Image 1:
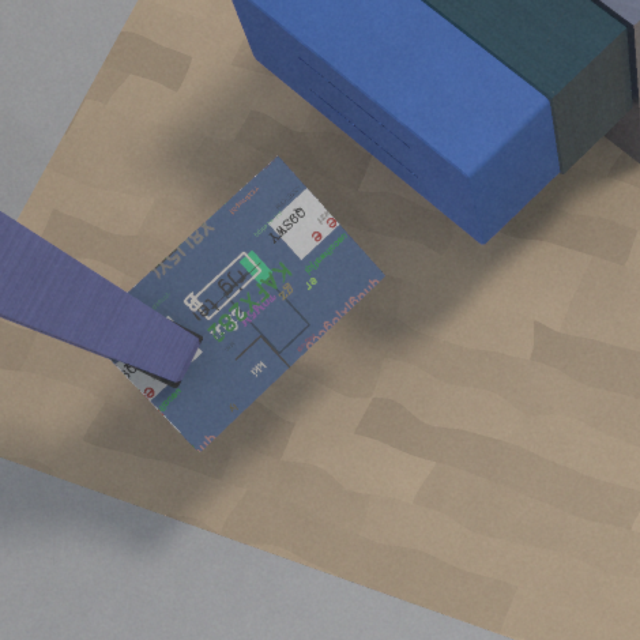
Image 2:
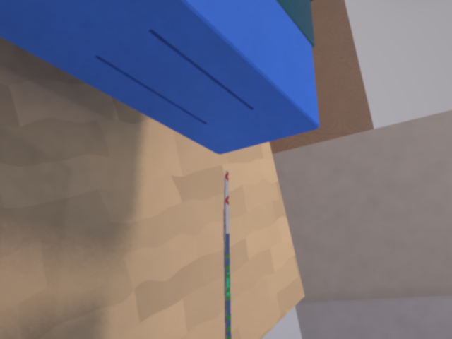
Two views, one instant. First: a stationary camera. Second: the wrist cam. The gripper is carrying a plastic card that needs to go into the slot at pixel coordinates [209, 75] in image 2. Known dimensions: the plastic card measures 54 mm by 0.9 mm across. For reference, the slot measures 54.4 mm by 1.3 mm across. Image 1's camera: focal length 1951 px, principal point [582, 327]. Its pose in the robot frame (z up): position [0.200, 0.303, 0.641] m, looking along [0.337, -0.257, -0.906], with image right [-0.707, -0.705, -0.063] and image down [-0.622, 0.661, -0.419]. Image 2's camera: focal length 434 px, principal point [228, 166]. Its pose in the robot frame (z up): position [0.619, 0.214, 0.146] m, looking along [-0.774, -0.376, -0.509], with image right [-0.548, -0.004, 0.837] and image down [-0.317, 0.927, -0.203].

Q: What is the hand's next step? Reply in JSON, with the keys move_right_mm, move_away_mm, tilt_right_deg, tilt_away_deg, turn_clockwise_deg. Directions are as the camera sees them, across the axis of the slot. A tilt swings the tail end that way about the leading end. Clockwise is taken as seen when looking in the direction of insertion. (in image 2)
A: {"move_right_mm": -5.0, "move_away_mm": -23.0, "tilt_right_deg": 0, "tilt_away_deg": 0, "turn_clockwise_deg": -34}
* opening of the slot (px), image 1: [353, 101]
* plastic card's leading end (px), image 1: [332, 216]
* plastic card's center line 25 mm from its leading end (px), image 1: [278, 266]
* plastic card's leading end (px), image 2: [225, 197]
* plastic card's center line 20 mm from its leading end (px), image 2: [226, 257]
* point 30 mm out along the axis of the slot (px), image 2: [209, 165]
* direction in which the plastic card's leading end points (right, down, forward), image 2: [-0.02, -0.94, 0.35]
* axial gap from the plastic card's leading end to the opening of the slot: 33.2 mm
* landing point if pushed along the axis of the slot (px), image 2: [224, 110]
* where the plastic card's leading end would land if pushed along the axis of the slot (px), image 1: [402, 151]

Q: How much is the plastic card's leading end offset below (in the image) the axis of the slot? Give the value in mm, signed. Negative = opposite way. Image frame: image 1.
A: 23.4

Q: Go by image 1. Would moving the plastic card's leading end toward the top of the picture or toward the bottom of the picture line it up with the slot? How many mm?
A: 23.4 mm up

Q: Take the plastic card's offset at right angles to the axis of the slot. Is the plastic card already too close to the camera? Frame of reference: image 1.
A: Yes

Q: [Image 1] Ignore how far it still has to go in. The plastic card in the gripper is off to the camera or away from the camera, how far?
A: To the camera, 2.7 mm.
